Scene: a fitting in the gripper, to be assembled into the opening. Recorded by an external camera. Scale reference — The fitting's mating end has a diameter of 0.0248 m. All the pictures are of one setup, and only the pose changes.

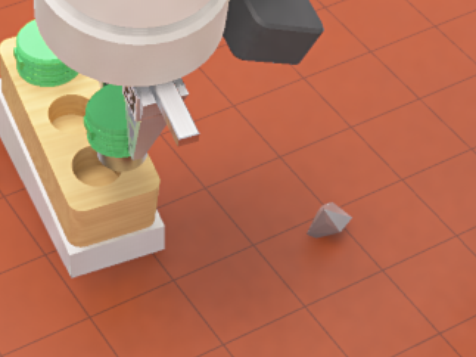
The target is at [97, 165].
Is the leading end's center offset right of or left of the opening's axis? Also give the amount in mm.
Right, 11.9 mm
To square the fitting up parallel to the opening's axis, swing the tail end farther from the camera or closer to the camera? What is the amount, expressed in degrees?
Farther, 1°
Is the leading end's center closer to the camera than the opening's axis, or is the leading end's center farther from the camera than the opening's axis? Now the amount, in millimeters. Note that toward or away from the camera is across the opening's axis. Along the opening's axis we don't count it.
Farther, 0.6 mm
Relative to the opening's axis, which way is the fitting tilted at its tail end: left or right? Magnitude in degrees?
Left, 3°
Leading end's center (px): [122, 152]
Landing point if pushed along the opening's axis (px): [121, 166]
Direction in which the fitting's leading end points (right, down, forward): [-0.06, 0.50, 0.86]

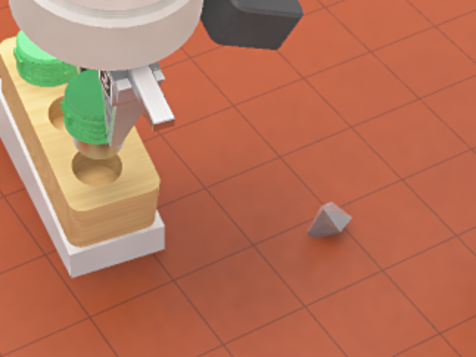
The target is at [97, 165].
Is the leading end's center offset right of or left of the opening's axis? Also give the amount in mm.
0.0 mm
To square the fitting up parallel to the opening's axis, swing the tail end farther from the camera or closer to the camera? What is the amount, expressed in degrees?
0°
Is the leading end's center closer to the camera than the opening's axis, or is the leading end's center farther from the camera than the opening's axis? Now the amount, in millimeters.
Farther, 0.1 mm
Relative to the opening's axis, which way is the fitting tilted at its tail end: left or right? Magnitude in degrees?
0°
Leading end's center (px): [98, 139]
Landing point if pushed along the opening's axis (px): [97, 165]
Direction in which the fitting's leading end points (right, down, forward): [-0.11, 0.51, 0.85]

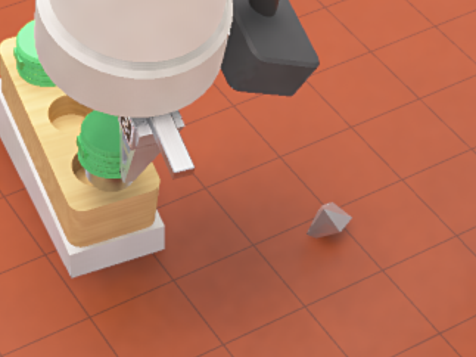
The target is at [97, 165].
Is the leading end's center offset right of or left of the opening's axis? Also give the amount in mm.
Right, 6.6 mm
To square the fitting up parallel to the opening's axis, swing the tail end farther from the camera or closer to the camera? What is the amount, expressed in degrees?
Farther, 1°
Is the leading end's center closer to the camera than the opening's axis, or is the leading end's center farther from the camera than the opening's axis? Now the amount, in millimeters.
Closer, 5.9 mm
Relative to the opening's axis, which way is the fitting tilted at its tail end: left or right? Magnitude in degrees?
Right, 3°
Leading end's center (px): [110, 171]
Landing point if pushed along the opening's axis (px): [109, 176]
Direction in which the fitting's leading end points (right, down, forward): [-0.15, 0.48, 0.86]

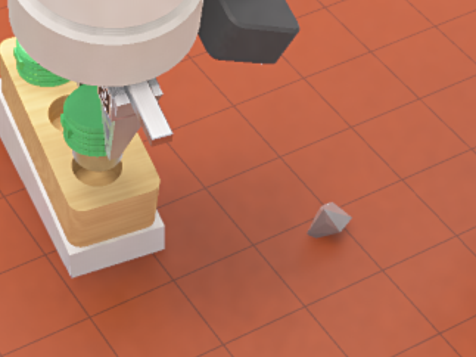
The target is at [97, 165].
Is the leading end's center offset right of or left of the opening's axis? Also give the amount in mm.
Left, 0.1 mm
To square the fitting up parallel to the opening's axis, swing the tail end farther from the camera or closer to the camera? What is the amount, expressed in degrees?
0°
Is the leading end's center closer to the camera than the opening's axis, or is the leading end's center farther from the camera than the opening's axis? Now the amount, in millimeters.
0.0 mm
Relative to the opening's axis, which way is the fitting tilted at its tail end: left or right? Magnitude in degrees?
0°
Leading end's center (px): [97, 151]
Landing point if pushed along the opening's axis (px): [96, 165]
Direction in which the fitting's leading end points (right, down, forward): [-0.11, 0.51, 0.85]

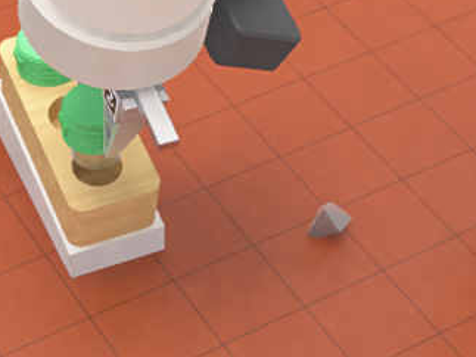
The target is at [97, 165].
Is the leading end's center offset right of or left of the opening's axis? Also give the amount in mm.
Left, 0.9 mm
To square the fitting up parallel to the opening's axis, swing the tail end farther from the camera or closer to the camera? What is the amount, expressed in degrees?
Closer, 2°
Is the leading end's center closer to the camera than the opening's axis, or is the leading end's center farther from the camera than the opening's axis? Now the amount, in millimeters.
Farther, 3.8 mm
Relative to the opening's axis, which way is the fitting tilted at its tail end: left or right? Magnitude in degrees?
Left, 1°
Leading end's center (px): [95, 151]
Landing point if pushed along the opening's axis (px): [95, 159]
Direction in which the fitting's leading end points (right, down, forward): [-0.10, 0.54, 0.84]

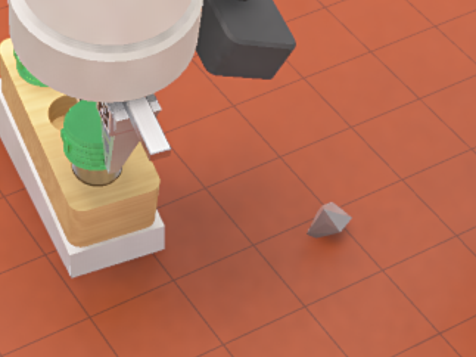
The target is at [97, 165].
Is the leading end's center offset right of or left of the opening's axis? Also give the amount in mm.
0.0 mm
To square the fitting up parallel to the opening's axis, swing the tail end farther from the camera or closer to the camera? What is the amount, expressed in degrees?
0°
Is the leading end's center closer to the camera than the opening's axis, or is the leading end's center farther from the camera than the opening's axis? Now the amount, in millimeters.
Farther, 0.1 mm
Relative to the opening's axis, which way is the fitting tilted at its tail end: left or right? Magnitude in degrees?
0°
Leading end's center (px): [97, 164]
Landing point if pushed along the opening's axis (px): [97, 165]
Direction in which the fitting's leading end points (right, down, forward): [-0.11, 0.50, 0.86]
